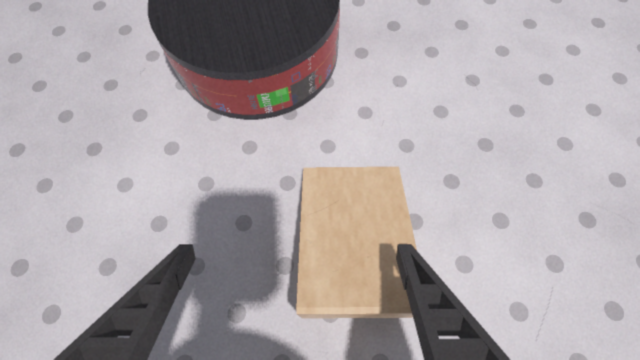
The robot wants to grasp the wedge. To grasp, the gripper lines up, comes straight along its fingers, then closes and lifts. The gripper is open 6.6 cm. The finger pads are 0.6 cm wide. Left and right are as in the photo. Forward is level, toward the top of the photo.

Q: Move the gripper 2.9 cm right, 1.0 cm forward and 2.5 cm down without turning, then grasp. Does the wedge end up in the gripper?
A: Yes.

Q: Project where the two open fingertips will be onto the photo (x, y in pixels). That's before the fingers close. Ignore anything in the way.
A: [291, 239] and [457, 239]
